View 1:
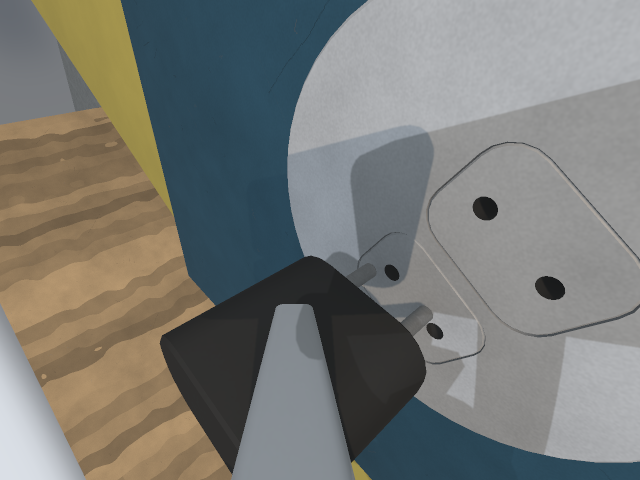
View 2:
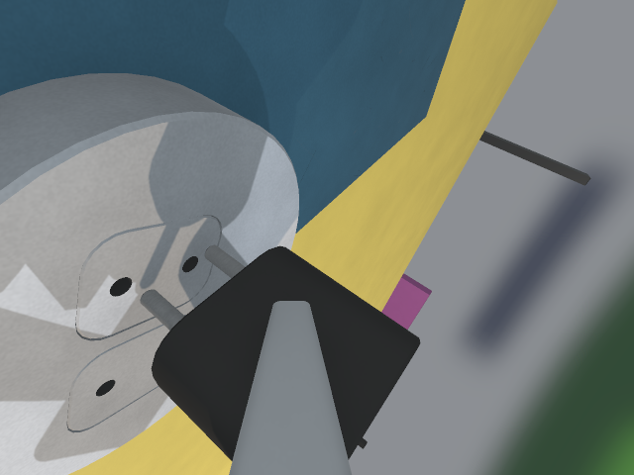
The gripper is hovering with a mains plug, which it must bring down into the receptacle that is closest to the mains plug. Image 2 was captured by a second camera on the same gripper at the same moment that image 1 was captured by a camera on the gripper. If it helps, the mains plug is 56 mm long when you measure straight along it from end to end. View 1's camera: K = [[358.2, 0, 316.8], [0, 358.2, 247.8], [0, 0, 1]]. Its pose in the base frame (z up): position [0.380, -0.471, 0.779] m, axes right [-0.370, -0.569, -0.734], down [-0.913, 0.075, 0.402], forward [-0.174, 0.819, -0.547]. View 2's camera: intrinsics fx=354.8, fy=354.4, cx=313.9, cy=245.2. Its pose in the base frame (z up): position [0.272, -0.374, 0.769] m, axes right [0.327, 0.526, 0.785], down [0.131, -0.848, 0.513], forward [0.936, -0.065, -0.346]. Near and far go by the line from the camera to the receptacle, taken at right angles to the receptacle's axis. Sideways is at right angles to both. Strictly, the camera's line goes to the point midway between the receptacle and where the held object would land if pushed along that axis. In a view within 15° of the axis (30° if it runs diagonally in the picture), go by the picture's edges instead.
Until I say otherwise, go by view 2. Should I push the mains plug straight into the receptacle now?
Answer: Not yet. Roll the mains plug 25° clockwise, as seen from its tail end. Move the mains plug 3.7 mm toward the bottom of the picture and 3.3 mm toward the viewer. Then guide it straight in.
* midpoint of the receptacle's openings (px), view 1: (412, 301)
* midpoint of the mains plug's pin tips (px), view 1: (397, 289)
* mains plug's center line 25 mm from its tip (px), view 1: (332, 339)
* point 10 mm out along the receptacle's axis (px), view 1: (389, 320)
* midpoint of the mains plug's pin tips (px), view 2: (180, 272)
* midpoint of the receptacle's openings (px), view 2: (159, 274)
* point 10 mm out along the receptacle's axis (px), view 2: (186, 297)
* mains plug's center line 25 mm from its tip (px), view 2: (252, 331)
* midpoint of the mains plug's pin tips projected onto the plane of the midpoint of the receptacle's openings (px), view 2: (176, 268)
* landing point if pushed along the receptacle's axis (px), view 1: (401, 286)
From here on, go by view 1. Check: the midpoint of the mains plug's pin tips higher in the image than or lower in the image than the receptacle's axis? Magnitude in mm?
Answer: higher, 4.9 mm
